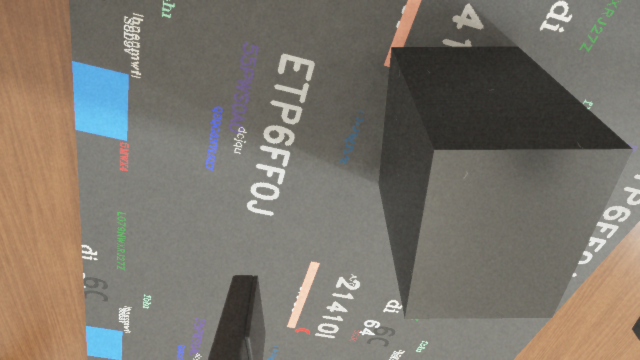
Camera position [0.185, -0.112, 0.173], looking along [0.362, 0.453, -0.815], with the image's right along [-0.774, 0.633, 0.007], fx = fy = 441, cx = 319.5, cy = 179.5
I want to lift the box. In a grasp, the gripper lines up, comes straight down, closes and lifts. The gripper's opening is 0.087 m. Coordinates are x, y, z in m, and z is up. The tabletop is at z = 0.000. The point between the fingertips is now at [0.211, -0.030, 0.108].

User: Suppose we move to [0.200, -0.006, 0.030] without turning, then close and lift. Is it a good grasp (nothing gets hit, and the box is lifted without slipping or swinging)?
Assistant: Yes.

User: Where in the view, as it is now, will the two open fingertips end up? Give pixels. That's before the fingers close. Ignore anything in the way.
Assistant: [348, 159] and [574, 156]
